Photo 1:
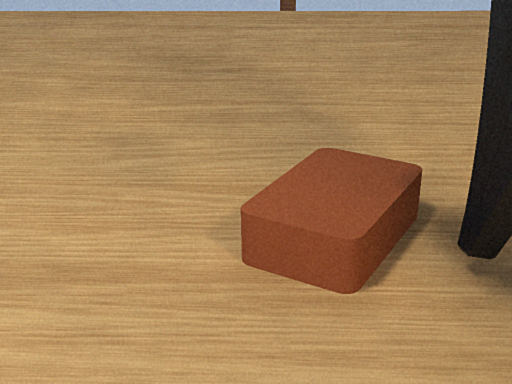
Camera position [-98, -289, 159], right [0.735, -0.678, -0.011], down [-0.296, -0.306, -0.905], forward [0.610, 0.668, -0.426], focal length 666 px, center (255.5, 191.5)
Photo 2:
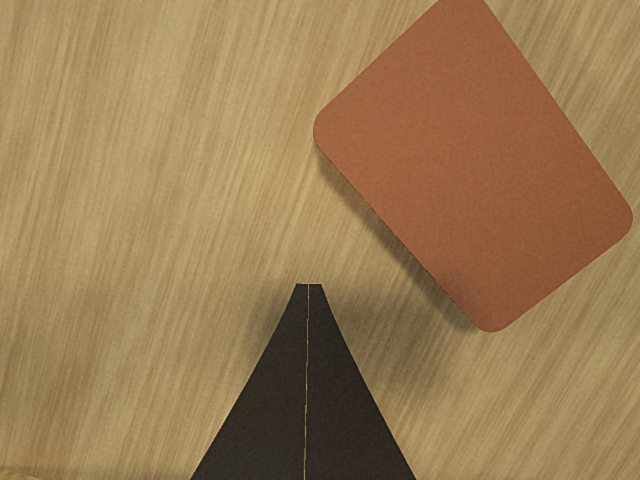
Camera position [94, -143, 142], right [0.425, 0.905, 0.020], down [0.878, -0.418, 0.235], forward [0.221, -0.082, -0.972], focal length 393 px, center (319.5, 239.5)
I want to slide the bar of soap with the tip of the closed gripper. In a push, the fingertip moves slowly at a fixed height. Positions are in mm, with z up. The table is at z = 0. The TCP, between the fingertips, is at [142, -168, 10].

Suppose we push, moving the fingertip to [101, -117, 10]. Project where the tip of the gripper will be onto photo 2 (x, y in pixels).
[395, 129]

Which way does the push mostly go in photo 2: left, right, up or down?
up

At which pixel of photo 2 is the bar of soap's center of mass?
[461, 174]

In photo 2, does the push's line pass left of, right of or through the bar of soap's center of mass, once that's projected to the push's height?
Left of it

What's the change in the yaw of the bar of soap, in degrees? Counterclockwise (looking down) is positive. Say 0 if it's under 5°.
-29

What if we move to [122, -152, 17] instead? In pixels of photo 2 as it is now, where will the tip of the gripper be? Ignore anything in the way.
[323, 235]
